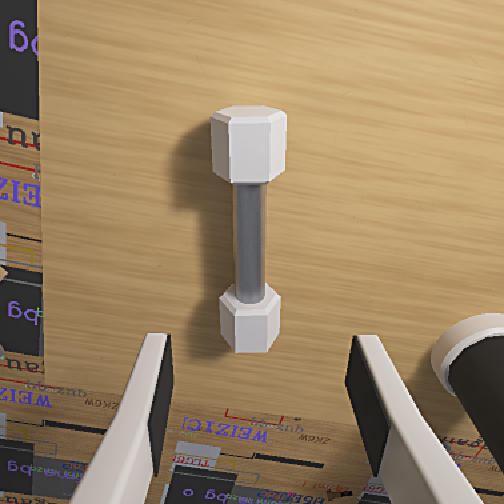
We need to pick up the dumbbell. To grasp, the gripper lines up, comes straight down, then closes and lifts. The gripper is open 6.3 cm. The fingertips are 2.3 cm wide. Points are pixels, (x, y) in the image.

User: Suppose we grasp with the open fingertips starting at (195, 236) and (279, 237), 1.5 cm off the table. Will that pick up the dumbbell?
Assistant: Yes
